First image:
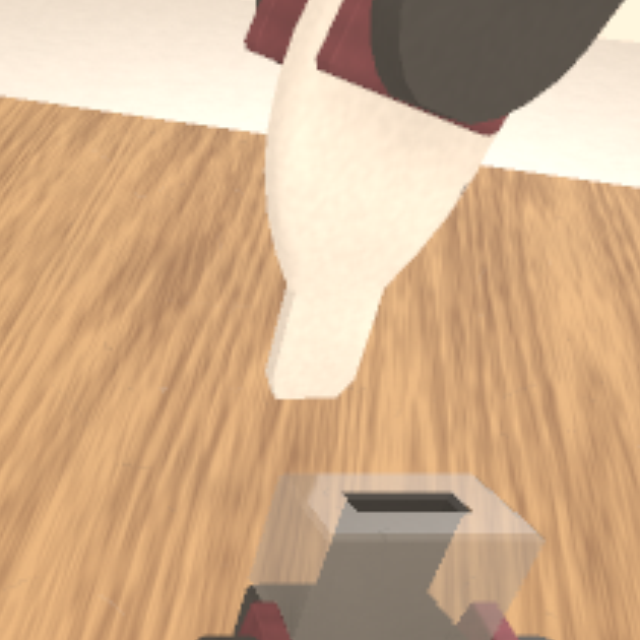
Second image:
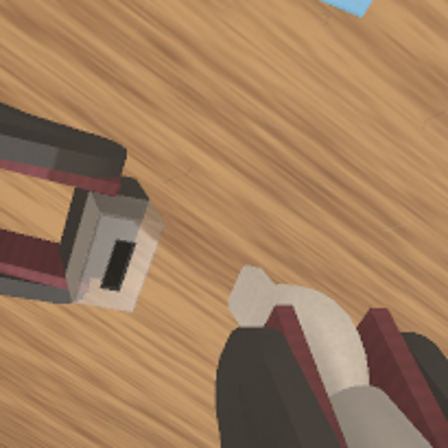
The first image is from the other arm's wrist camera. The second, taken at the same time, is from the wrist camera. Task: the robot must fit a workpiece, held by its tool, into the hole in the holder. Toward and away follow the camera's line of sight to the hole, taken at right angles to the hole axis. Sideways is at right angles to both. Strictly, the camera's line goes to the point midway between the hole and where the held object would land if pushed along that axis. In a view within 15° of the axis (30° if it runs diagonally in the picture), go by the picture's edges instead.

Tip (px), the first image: (303, 394)
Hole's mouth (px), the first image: (405, 502)
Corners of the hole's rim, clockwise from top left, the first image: (348, 494), (448, 494), (465, 510), (361, 510)
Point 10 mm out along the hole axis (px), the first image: (456, 378)
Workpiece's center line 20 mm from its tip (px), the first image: (370, 163)
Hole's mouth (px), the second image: (117, 266)
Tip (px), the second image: (240, 283)
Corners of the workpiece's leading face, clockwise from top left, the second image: (243, 266), (252, 268), (238, 299), (228, 297)
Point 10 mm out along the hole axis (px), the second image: (129, 295)
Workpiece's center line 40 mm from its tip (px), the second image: (349, 433)
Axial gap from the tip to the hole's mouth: 0.8 mm
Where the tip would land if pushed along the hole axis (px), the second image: (239, 281)
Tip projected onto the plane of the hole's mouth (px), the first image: (301, 402)
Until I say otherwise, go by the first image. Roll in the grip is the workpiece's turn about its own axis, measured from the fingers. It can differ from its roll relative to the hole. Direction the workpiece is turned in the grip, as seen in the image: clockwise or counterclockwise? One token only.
clockwise
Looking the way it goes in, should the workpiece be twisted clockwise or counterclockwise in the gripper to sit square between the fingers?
It should be twisted counterclockwise in the gripper.
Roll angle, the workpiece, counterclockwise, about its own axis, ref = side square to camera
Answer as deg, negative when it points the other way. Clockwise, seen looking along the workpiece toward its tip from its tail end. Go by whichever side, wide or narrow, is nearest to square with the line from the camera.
24.2
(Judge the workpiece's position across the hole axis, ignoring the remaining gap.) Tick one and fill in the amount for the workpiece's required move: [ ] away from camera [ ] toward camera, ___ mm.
Toward camera, 18.4 mm
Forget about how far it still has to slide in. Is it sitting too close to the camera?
No
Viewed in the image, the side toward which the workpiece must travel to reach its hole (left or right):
Right
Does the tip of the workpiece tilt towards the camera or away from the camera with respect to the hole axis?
Away
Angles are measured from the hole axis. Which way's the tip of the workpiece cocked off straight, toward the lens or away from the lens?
Away
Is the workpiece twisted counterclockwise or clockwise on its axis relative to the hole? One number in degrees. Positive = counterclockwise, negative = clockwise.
-0.2
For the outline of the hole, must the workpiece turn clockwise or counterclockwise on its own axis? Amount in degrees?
Counterclockwise, 0.2 degrees
